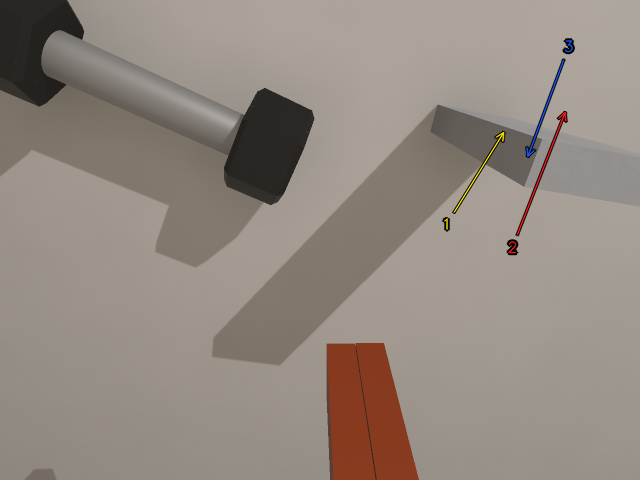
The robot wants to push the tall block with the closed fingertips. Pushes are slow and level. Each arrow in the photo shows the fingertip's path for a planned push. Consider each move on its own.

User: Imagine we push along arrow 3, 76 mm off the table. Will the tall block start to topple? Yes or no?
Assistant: Yes

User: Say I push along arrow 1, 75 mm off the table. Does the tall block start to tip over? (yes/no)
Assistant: yes
